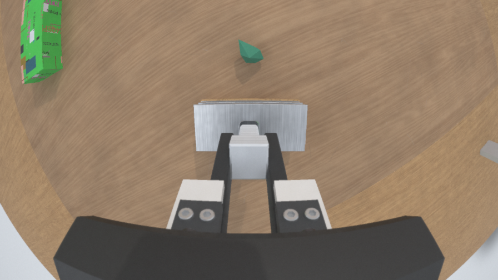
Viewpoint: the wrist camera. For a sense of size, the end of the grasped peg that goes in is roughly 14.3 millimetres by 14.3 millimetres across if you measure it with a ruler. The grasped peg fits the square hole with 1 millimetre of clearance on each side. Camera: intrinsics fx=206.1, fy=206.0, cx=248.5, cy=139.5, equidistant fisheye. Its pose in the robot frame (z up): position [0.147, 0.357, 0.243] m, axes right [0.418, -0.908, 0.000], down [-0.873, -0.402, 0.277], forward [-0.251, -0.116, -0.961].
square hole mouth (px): (249, 130)
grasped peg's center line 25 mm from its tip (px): (249, 142)
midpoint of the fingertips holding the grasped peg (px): (249, 143)
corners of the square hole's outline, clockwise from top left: (239, 121), (258, 121), (258, 140), (239, 140)
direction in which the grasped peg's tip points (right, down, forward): [0.00, -0.28, 0.96]
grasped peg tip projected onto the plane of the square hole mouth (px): (249, 130)

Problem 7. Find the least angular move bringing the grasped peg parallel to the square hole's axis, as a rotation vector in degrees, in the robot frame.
[0, 0, 0]

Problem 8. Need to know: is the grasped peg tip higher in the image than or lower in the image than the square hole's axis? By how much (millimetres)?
0.0 mm

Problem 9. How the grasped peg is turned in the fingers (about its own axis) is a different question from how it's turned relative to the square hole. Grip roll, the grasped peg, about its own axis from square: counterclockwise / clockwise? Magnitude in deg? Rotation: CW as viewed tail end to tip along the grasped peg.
0°

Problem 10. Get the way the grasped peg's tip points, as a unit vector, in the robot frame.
[0.00, 0.00, -1.00]

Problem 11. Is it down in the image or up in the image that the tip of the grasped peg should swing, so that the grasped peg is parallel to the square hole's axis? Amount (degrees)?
0°

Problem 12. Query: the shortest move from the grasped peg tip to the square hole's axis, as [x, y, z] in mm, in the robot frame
[0.0, 0.0, 0.0]
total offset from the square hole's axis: 0.0 mm
